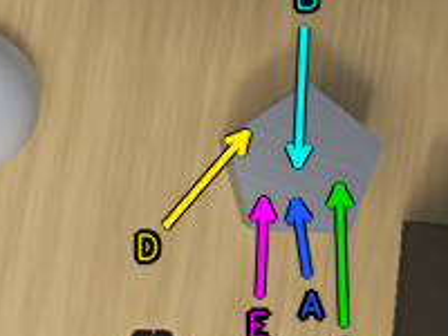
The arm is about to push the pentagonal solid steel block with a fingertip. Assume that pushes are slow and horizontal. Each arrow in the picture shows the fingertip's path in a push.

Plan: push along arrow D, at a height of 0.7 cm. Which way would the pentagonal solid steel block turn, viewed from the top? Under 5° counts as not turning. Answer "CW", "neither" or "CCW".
CW
